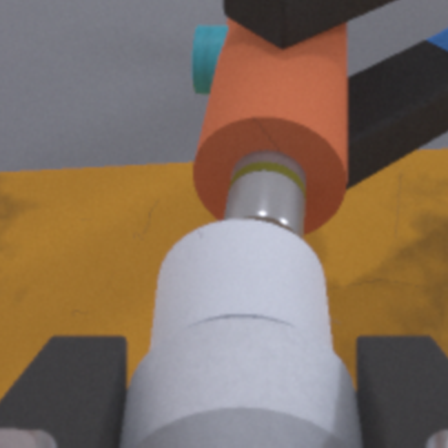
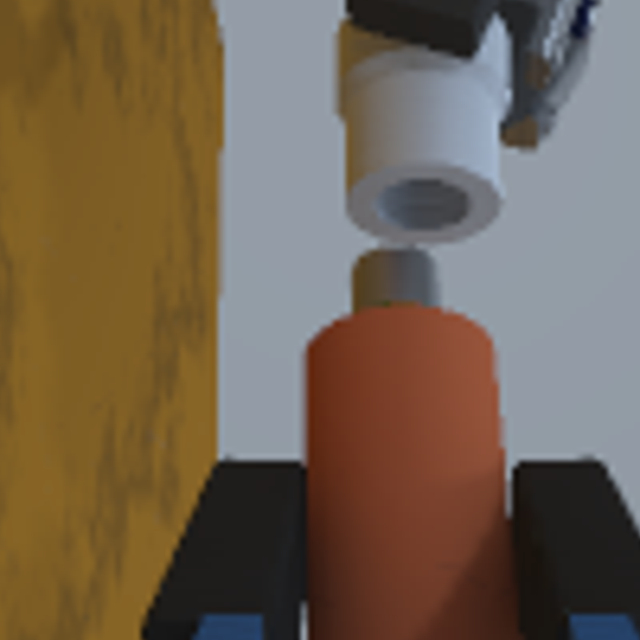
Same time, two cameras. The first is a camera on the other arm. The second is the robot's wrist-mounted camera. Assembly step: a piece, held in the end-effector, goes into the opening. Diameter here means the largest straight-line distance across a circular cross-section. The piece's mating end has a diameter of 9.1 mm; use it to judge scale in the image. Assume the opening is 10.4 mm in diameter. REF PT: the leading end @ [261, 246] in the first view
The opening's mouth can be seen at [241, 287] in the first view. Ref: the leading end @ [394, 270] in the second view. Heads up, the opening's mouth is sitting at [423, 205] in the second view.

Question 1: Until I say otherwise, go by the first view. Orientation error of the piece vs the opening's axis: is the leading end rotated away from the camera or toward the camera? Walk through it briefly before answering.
Leading end at [261, 246]
30 mm back along its center line: [279, 87]
If it were straight, that would be at [256, 96]
The difference has a component of 9.8 px toward the camera
At about 6.13 px/mm, that's 9.8 / 6.13 = 1.6 mm
Its tail end leans asin(1.6 / 30) = 3° that way, so its leading end points away from the camera
Answer: Away

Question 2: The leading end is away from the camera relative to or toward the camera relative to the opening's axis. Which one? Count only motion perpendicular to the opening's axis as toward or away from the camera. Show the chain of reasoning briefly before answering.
The first view: leading end at [261, 246], opening at [241, 287]
The second view: leading end at [394, 270], opening at [423, 205]
Let g be the gap along the axis, d the offset away from the first view's camera, and s the offset to the right in the first view
s ≈ 2.1 mm
In the first view it looks 4.1 mm out along the axis: 0.69 g - 0.72 d + 0.01 s = 4.1
In the second view it looks -3.0 mm across the axis (right is positive): -1.0 d - 0.01 s = -3.0
Solving: g = 9.0 mm, d = 3.0 mm
Answer: Away

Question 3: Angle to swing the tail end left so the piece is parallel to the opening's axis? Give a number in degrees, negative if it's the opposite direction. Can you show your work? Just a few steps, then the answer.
Leading end at [261, 246]
30 mm back along its center line: [279, 87]
If it were straight, that would be at [256, 96]
The difference has a component of 22.9 px right
At about 7.08 px/mm, that's 22.9 / 7.08 = 3.2 mm
Its tail end leans asin(3.2 / 30) = 6° that way, so its leading end points left
Answer: 6
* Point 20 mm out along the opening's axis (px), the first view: [241, 163]
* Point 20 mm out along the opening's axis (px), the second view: [424, 374]
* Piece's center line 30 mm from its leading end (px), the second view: [409, 533]
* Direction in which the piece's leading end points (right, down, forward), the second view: [-0.04, -0.73, 0.68]
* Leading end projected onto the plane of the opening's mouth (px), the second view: [394, 195]
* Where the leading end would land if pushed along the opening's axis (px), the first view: [262, 310]

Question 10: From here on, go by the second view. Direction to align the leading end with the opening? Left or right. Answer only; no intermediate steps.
Right

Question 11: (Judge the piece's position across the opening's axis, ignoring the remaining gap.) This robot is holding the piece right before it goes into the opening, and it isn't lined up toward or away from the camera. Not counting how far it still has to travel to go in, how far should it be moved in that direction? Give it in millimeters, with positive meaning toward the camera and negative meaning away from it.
-2.1 mm

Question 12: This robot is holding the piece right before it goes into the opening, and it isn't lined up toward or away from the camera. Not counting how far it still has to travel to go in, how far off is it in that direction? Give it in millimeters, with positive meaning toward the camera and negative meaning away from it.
+2.1 mm
